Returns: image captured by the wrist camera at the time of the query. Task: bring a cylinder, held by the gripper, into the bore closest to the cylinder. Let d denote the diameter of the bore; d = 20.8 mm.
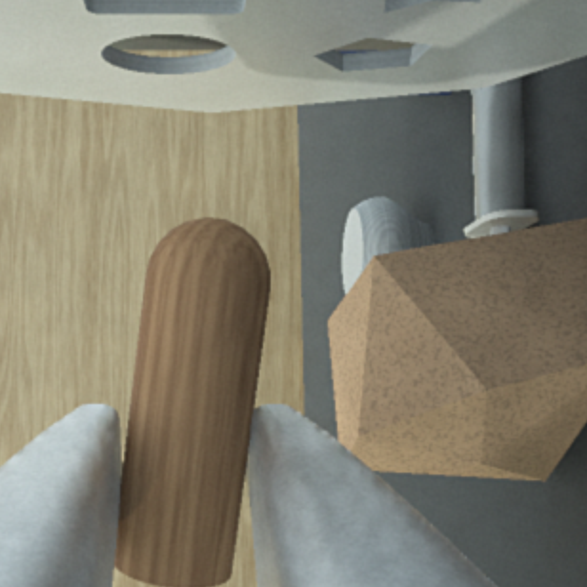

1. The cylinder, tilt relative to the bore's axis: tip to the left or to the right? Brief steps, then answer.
Tip at (216, 219)
50 mm back along its center line: (176, 527)
If it were straight, that would be at (214, 528)
The difference has a component of 38.1 px to the left
At about 6.11 px/mm, that's 38.1 / 6.11 = 6.2 mm
Its tail end leans asin(6.2 / 50) = 7° that way, so its tip points to the right
Final answer: Right
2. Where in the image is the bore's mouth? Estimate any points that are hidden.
(168, 55)
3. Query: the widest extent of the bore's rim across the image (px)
134 px
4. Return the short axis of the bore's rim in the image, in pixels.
40 px
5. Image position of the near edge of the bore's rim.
(166, 34)
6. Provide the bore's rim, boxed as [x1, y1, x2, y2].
[101, 34, 235, 74]
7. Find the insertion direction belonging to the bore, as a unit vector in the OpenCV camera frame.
[0.00, -0.99, -0.10]
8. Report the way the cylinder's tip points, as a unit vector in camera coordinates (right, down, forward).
[0.12, -0.99, -0.10]
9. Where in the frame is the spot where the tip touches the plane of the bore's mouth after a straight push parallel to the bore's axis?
(216, 54)
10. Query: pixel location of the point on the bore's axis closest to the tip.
(168, 219)
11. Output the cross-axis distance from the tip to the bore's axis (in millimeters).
7.5 mm
